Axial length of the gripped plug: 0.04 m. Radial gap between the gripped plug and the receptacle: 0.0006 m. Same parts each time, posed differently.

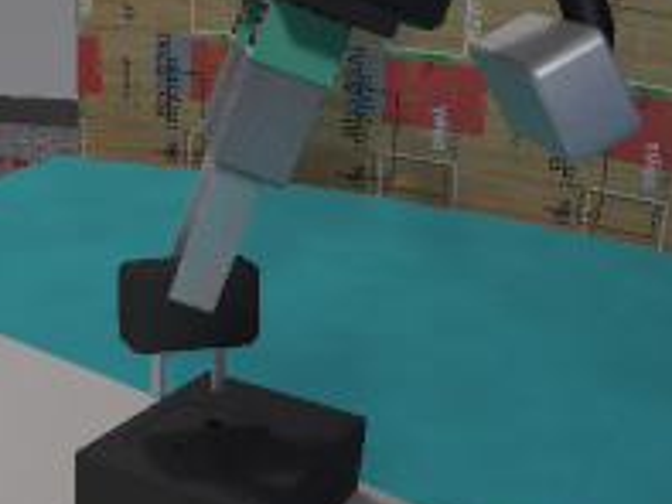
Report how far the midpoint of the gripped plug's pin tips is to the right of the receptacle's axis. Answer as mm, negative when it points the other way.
-3
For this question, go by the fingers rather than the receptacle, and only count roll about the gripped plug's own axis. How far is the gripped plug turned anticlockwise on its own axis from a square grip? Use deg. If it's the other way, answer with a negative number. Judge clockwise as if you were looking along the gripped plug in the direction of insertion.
+14
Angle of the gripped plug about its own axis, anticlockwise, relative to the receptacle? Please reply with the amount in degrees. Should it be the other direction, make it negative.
-41
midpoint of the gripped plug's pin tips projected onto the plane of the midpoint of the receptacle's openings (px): (187, 426)
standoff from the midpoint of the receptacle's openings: 11 mm

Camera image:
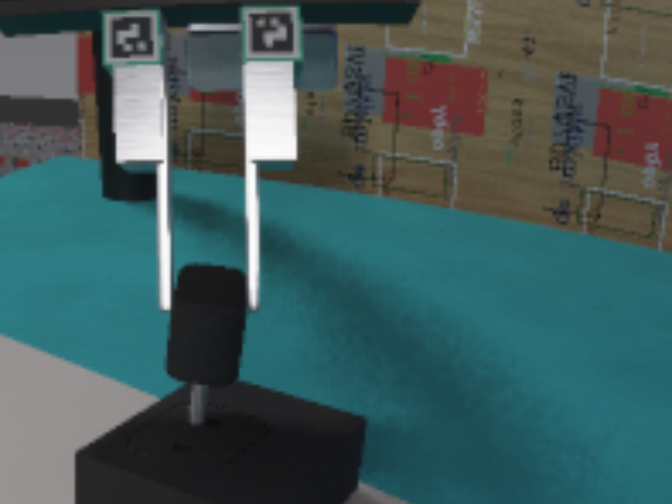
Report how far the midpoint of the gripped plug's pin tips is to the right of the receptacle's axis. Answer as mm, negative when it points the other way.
0
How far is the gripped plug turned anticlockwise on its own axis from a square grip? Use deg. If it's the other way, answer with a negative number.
0
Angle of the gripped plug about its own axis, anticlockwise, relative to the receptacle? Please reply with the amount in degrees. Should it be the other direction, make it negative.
+28
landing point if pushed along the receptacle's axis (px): (196, 425)
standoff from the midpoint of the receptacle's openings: 6 mm

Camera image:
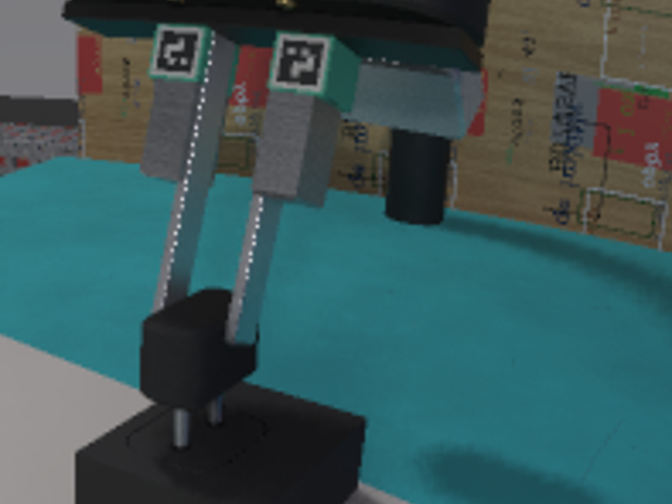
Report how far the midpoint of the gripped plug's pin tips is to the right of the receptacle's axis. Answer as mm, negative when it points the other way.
0
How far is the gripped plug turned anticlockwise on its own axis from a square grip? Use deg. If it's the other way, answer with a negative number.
0
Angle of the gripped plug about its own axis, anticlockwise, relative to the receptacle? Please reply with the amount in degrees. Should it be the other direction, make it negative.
0
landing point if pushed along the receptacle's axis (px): (197, 434)
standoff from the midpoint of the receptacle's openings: 0 mm

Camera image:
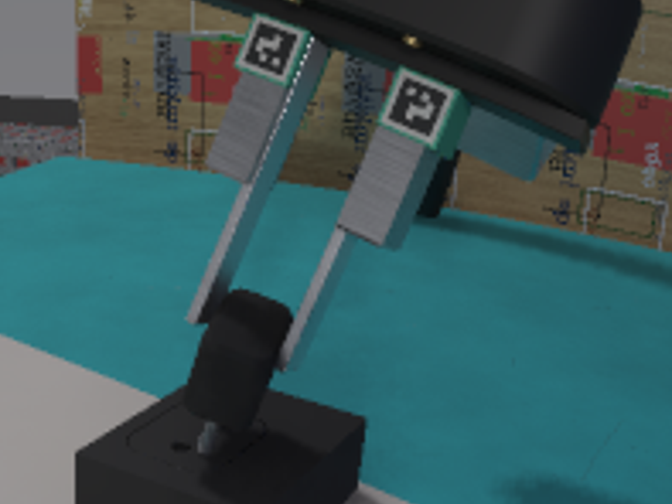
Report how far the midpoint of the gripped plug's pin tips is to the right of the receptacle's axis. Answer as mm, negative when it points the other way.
+4
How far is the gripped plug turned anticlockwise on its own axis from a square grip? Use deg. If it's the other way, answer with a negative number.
+18
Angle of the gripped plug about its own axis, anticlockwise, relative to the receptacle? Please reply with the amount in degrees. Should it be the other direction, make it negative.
+18
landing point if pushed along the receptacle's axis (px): (211, 438)
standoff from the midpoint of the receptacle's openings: 2 mm

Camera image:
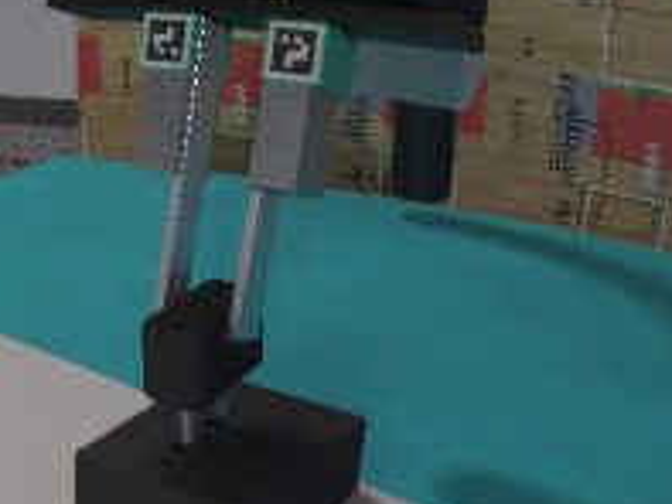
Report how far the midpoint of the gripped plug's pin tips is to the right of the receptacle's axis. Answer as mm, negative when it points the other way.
+2
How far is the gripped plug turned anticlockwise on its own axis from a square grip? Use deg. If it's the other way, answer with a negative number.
0
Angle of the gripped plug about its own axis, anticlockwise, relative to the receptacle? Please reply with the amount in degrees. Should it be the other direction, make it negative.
0
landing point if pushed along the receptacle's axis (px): (204, 438)
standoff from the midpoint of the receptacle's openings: 3 mm

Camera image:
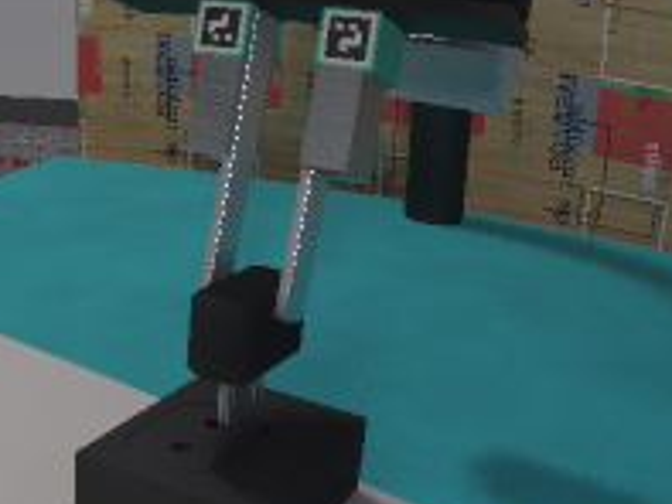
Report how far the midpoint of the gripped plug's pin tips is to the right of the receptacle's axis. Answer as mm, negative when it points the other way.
+12
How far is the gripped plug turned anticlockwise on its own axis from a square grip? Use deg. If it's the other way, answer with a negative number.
0
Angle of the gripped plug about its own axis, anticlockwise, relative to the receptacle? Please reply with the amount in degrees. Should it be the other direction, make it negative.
0
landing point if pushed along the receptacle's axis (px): (238, 433)
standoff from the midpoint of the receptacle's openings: 8 mm

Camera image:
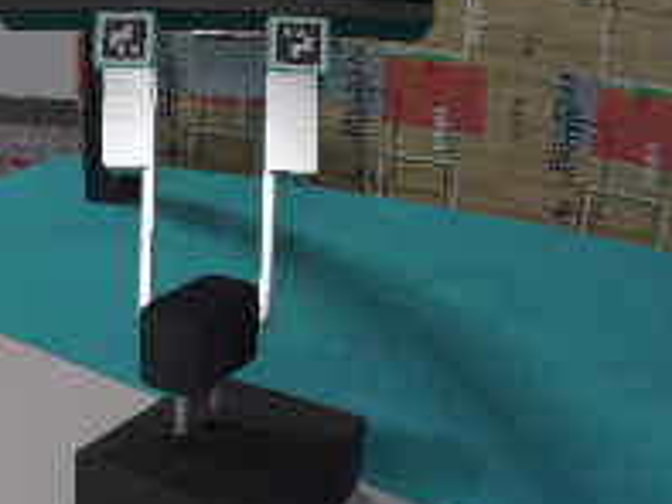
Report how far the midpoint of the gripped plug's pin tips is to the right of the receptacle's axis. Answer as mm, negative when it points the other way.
0
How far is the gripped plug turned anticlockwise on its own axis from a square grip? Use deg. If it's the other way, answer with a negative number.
-29
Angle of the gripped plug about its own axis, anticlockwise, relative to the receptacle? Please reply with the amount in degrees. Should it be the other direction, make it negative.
0
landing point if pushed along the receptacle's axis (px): (197, 434)
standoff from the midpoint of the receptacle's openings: 5 mm

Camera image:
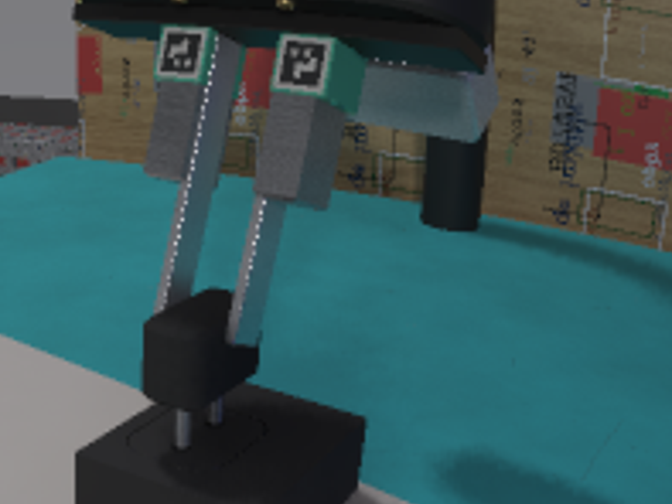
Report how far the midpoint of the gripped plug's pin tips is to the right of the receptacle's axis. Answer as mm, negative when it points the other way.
0
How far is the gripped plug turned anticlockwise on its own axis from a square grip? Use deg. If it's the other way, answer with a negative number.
+3
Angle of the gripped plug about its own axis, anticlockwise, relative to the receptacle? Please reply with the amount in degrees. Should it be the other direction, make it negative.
0
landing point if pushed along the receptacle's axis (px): (199, 434)
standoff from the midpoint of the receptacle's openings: 0 mm
